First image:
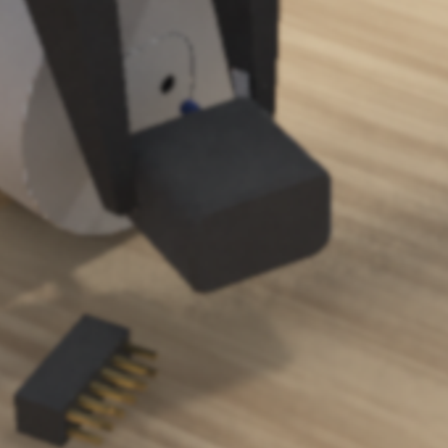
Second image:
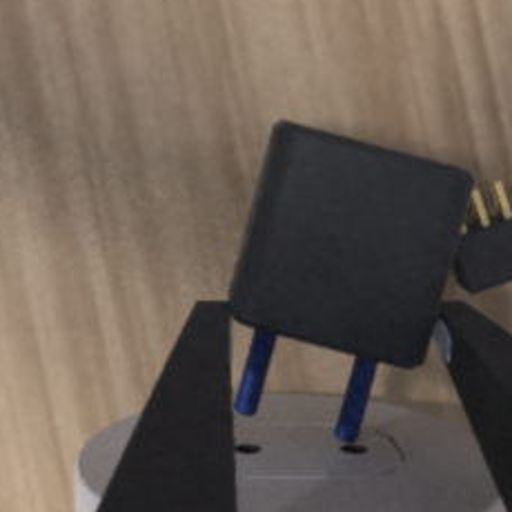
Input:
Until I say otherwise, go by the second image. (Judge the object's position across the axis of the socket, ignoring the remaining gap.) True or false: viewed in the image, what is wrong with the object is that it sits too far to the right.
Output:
False
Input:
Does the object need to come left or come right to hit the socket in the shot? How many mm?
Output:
Right, 1 mm
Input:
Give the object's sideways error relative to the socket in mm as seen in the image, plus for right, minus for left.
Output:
-1 mm
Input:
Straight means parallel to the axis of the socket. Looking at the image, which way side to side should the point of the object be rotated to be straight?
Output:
Right
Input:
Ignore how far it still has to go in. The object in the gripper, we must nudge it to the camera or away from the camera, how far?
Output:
To the camera, 4 mm.
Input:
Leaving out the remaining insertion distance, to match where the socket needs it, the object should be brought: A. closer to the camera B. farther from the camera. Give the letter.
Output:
A
